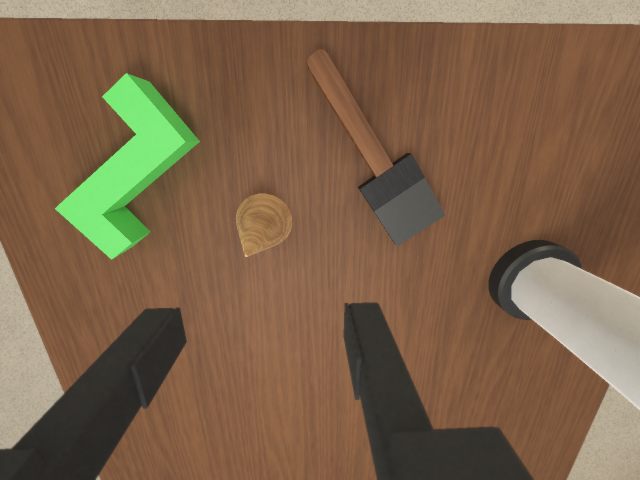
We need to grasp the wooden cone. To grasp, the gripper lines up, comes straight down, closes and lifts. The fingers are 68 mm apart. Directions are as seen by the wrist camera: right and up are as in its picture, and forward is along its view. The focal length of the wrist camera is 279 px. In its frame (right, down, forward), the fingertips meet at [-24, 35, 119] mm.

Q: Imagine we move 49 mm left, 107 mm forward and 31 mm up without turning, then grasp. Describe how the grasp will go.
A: It's held firmly, and lifts cleanly.

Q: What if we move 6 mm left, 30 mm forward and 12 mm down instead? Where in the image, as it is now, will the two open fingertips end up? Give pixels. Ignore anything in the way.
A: [200, 329] and [328, 325]

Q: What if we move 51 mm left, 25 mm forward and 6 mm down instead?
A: [108, 322] and [242, 318]
